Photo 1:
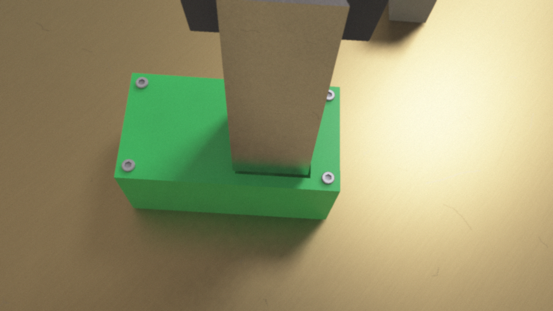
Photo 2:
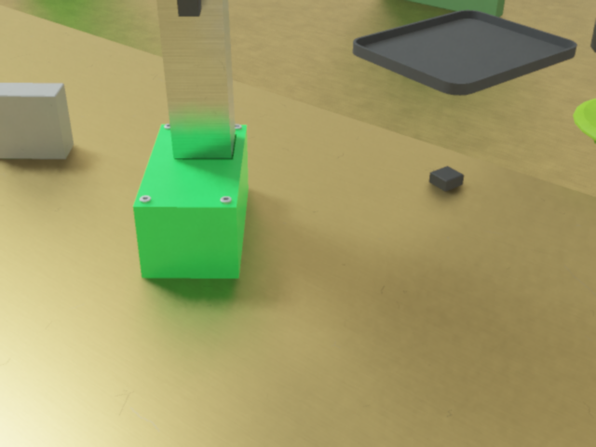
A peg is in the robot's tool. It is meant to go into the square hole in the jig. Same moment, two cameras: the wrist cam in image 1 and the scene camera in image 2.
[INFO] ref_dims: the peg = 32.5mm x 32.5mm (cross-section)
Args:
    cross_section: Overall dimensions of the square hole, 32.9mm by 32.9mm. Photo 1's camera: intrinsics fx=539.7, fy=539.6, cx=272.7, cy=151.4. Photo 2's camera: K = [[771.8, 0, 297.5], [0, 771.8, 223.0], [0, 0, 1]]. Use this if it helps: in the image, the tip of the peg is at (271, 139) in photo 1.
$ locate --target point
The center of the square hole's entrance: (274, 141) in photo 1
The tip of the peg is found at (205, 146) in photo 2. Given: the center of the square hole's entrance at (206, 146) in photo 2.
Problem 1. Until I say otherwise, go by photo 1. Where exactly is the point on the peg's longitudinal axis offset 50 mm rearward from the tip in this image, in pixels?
(276, 81)
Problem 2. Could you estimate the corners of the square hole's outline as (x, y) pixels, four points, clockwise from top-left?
(240, 106), (311, 111), (310, 178), (235, 173)
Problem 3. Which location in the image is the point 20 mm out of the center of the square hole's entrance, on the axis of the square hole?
(277, 121)
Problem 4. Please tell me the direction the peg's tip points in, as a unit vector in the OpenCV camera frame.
[-0.03, 0.40, 0.91]
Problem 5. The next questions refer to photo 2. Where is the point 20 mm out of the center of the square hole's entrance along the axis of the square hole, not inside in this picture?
(204, 114)
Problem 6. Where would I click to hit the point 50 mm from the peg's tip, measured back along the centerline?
(198, 63)
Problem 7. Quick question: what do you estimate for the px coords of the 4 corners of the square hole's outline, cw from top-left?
(181, 133), (236, 134), (233, 159), (174, 159)
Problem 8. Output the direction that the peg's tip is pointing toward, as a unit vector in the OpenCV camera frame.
[0.00, 0.83, 0.55]
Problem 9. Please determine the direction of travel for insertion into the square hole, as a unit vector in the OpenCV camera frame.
[-0.01, 0.85, 0.53]
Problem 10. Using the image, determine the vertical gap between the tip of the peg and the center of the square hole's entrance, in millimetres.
0.7 mm
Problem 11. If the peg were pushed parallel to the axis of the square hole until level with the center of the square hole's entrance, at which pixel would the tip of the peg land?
(205, 147)
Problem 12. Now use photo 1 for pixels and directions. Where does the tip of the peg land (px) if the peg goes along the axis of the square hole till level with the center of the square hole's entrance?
(271, 140)
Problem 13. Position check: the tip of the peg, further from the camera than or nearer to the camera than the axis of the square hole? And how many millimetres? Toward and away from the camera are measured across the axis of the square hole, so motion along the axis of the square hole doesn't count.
Further, 0.3 mm
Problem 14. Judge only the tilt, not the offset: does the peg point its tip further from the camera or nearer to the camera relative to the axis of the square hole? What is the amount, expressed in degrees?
Nearer, 1°
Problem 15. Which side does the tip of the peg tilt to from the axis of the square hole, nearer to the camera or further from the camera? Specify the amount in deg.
Nearer, 1°
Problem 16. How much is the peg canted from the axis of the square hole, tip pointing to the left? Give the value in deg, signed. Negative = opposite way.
-1
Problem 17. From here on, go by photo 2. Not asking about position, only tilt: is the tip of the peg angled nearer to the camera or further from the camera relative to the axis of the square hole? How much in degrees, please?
Further, 1°
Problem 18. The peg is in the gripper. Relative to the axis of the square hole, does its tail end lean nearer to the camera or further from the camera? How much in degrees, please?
Nearer, 1°
